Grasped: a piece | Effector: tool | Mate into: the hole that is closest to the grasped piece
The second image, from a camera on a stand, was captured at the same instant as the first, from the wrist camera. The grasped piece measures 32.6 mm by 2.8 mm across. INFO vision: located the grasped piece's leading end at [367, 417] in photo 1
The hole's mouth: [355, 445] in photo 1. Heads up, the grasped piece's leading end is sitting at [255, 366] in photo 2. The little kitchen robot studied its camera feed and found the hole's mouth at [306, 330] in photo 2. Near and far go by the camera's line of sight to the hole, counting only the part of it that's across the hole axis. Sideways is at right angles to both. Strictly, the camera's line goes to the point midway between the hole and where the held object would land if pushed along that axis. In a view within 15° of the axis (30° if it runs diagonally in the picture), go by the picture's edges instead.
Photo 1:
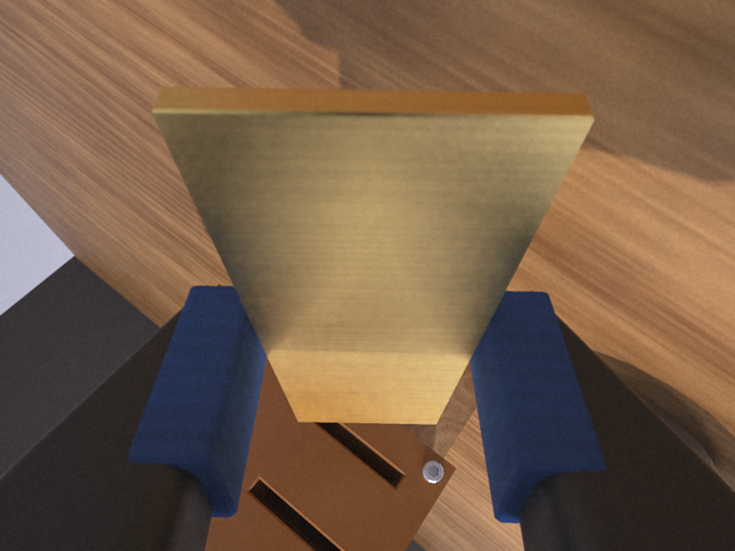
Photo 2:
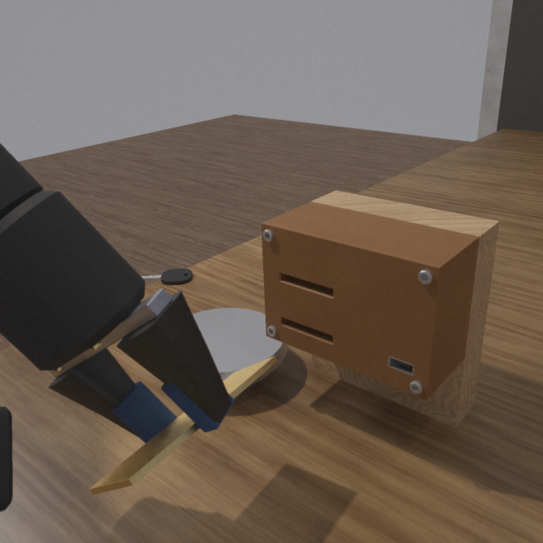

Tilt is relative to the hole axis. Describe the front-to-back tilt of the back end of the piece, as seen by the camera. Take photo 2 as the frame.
Leaning toward the camera
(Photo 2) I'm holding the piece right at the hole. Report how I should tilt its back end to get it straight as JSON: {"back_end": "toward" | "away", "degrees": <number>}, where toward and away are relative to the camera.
{"back_end": "away", "degrees": 4}
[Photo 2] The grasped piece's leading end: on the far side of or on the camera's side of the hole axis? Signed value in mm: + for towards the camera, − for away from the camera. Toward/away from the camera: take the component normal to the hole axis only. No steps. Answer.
0
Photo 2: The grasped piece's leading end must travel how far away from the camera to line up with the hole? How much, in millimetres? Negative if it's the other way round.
0
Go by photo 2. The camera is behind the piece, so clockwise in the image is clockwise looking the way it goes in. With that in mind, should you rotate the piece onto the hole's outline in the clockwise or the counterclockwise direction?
Rotate it in the clockwise direction.
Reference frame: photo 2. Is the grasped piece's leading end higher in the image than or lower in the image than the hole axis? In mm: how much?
0 mm
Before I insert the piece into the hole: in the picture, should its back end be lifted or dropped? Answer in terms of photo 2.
Lifted
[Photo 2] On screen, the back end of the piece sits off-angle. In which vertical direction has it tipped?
Down
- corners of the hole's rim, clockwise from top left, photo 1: [317, 405], [404, 475], [395, 487], [308, 416]
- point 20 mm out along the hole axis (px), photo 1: [359, 434]
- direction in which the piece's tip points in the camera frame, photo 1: [0.00, 0.50, 0.87]
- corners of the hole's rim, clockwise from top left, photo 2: [281, 317], [332, 336], [332, 343], [281, 324]
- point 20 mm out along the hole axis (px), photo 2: [283, 346]
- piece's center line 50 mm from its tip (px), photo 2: [187, 423]
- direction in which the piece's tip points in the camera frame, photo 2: [0.56, -0.36, 0.74]
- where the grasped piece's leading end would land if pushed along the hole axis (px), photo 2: [305, 331]
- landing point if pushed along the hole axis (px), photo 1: [356, 443]
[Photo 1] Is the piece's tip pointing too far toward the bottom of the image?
Yes
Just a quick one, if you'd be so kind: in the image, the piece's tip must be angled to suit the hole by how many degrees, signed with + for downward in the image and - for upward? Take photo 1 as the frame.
-3°
